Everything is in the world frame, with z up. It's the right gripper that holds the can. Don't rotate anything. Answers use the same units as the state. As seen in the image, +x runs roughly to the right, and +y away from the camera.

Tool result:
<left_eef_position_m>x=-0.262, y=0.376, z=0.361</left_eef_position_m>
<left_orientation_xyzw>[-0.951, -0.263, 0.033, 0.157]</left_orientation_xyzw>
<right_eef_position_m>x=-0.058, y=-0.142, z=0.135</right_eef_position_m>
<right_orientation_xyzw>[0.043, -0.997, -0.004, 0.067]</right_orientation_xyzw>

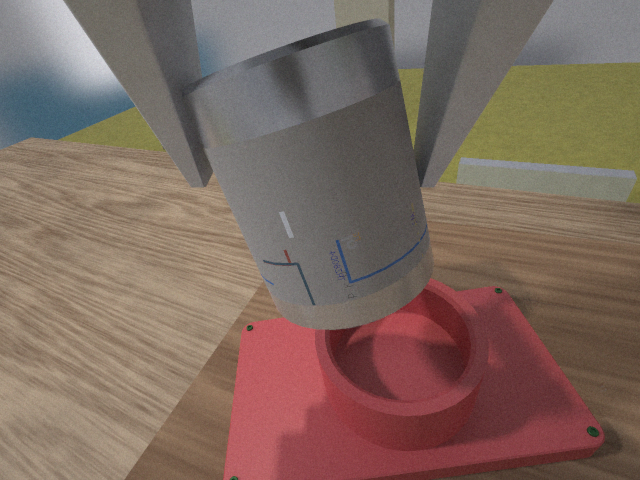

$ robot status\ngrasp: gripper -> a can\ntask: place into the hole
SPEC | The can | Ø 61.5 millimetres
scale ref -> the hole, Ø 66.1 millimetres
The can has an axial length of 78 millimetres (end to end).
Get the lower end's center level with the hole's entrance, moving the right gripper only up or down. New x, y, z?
x=-0.058, y=-0.142, z=0.088

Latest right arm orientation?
[0.043, -0.997, -0.004, 0.067]
